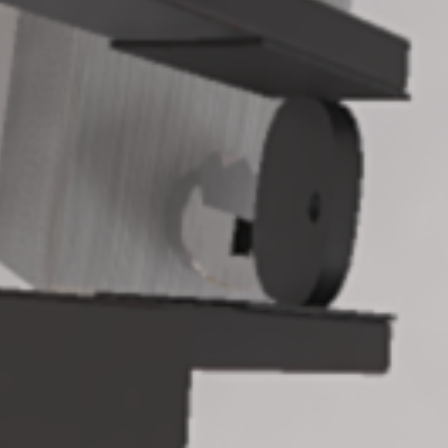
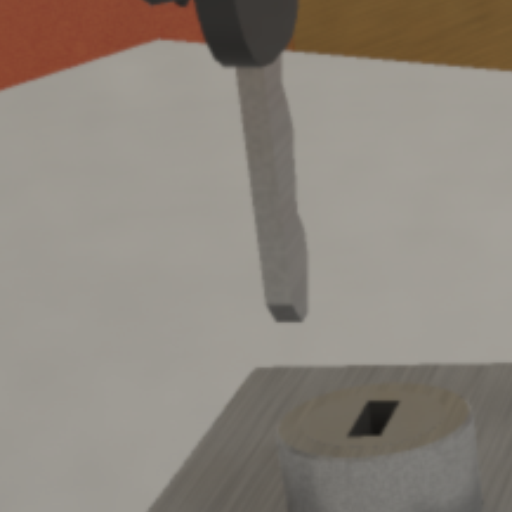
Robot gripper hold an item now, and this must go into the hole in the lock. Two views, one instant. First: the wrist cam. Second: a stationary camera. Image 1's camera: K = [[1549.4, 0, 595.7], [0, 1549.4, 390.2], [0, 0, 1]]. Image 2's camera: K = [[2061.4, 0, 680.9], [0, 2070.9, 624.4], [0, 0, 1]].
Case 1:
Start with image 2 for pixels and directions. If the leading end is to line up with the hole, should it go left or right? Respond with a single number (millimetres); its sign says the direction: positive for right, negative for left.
7

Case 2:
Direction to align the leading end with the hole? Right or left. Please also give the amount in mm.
7 mm right

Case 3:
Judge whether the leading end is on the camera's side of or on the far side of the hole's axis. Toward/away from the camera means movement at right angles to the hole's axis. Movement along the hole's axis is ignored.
far side

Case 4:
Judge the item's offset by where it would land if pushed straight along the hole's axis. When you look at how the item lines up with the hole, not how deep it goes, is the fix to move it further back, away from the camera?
No

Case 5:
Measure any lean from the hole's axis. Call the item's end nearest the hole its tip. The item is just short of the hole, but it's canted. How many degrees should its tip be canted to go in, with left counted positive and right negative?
-2°

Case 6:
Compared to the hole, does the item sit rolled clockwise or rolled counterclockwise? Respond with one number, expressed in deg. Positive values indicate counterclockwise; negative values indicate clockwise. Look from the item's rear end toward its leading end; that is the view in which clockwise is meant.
2
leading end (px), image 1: (208, 175)
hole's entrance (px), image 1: (244, 227)
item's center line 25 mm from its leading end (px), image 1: (264, 191)
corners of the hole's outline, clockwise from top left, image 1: (238, 196), (259, 200), (250, 257), (229, 254)
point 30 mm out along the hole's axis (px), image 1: (306, 249)
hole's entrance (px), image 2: (374, 418)
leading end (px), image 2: (292, 317)
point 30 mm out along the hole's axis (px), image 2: (335, 129)
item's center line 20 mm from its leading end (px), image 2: (268, 128)
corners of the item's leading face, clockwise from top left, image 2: (281, 313), (307, 313), (302, 322), (276, 322)
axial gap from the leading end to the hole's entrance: 8 mm
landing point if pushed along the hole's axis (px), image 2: (303, 391)
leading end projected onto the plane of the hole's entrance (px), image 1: (193, 171)

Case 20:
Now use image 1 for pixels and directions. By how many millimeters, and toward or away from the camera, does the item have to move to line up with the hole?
11 mm away from the camera.

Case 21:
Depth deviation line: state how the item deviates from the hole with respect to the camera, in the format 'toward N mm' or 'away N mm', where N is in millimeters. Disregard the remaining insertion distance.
toward 11 mm
